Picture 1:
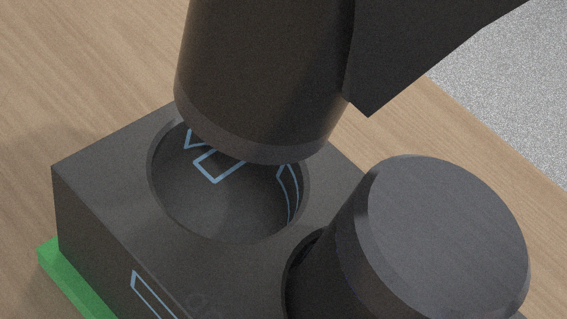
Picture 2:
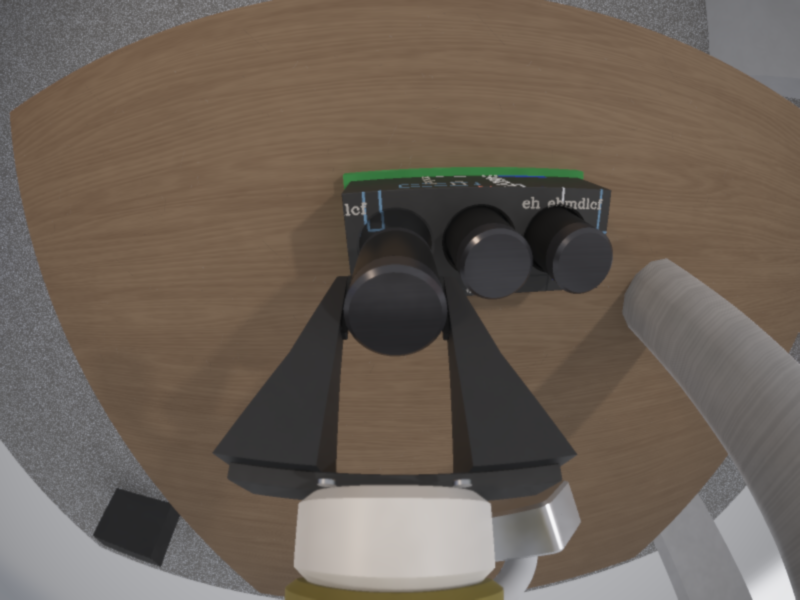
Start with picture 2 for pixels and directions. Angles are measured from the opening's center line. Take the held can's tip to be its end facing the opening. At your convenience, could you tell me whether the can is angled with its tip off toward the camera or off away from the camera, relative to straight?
Away
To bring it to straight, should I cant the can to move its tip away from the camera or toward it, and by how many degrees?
Tip toward the camera, 2°
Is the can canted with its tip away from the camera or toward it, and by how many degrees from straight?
Tip away from the camera, 2°
